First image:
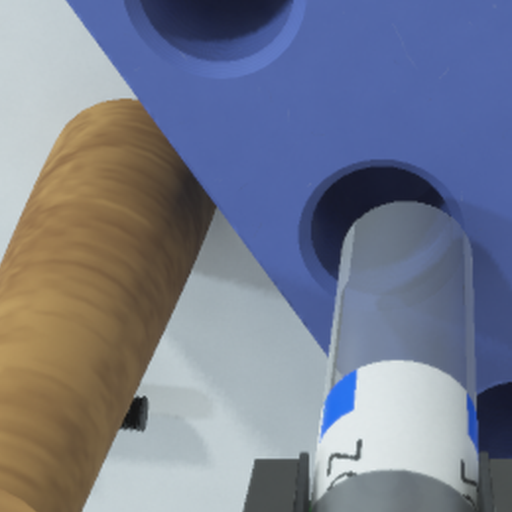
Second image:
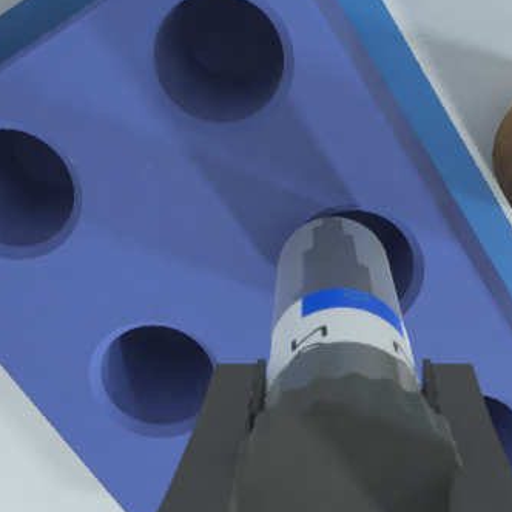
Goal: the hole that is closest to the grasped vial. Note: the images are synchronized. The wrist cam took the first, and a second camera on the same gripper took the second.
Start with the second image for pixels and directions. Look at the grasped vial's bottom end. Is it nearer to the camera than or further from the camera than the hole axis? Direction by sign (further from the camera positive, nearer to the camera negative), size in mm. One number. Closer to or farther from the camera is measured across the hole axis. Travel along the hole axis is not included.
-2
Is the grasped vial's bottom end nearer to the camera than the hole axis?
Yes
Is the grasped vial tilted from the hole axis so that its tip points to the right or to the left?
Left
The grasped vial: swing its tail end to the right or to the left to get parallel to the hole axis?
Left
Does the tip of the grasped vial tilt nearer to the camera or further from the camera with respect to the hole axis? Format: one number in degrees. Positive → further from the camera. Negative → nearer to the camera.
6
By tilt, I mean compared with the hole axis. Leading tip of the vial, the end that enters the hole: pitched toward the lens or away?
Away
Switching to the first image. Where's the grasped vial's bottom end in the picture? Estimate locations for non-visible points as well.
x=406, y=255
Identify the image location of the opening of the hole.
x=381, y=237
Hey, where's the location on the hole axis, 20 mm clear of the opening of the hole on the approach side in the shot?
x=380, y=294
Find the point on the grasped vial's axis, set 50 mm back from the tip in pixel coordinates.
x=397, y=457
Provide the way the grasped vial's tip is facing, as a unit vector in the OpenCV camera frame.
[0.03, -0.60, 0.80]
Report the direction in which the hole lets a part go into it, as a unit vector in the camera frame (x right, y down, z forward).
[0.00, -0.51, 0.86]
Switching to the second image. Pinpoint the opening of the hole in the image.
x=354, y=270
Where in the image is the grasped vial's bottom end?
x=333, y=269
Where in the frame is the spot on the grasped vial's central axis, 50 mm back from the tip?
x=340, y=373
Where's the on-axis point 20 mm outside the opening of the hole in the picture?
x=355, y=315
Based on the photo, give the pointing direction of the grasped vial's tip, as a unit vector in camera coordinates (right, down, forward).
[-0.03, -0.32, 0.95]
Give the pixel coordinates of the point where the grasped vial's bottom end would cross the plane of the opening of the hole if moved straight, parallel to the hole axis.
x=333, y=262
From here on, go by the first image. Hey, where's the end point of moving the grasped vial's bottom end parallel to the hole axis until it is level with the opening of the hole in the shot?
x=406, y=246
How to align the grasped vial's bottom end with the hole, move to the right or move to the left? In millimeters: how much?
Left, 4 mm
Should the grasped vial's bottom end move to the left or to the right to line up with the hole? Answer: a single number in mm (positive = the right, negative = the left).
-4
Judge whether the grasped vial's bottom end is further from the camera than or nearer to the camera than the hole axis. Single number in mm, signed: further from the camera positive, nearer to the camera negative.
2
